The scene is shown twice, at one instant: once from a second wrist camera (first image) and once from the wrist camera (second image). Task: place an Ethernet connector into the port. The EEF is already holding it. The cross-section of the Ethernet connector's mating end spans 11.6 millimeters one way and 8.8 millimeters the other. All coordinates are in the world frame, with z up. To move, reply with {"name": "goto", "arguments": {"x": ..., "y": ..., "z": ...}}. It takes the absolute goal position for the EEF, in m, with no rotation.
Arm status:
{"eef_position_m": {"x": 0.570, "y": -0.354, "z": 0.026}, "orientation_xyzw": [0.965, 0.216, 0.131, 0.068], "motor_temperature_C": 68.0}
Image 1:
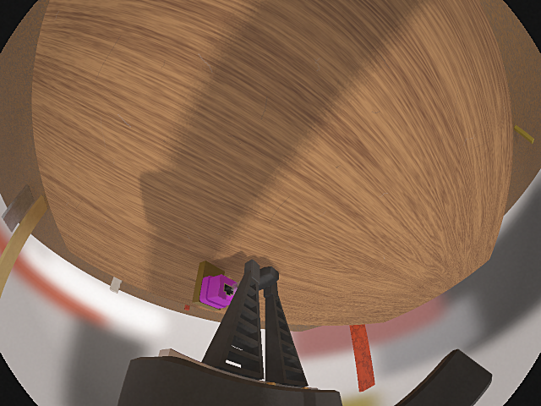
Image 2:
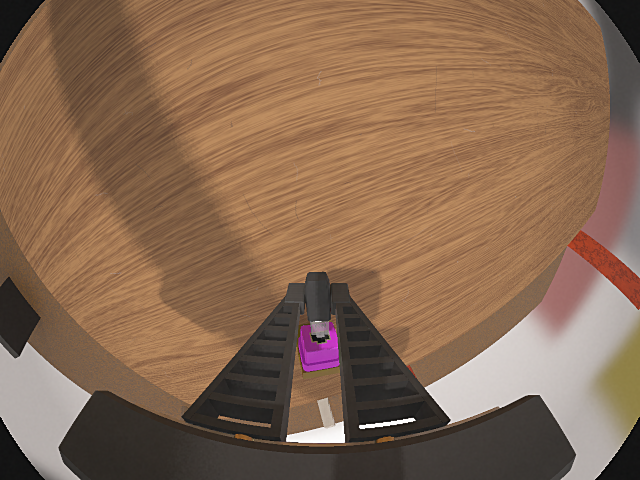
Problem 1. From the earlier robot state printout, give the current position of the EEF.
{"x": 0.570, "y": -0.354, "z": 0.026}
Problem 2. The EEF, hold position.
{"name": "goto", "arguments": {"x": 0.570, "y": -0.354, "z": 0.026}}
